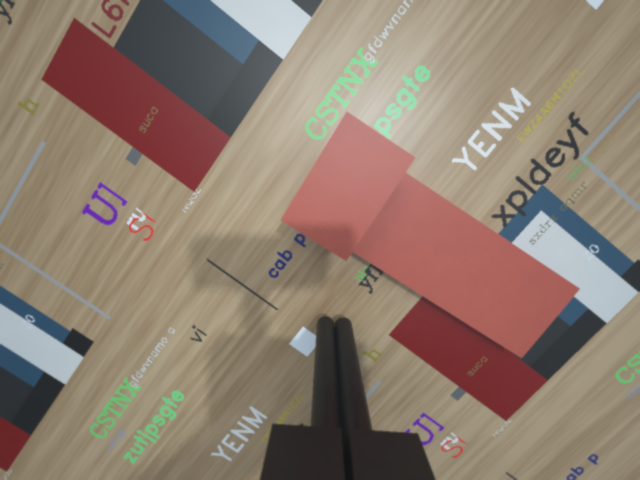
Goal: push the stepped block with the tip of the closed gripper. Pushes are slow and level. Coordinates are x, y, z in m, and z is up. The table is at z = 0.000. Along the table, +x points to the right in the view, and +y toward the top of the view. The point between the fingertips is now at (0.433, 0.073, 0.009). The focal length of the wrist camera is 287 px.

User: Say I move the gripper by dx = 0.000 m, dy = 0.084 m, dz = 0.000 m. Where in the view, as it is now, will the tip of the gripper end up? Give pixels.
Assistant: (335, 183)

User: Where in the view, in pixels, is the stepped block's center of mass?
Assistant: (406, 231)

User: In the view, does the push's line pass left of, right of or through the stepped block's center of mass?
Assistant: Left of it

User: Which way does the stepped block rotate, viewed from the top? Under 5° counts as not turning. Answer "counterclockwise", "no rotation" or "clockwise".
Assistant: clockwise

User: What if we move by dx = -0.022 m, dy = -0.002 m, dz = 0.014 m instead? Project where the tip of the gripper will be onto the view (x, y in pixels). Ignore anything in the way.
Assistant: (292, 348)

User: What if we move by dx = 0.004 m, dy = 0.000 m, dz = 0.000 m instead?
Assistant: (339, 332)

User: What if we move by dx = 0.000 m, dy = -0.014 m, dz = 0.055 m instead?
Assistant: (337, 432)

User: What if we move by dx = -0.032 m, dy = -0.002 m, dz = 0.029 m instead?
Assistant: (268, 363)
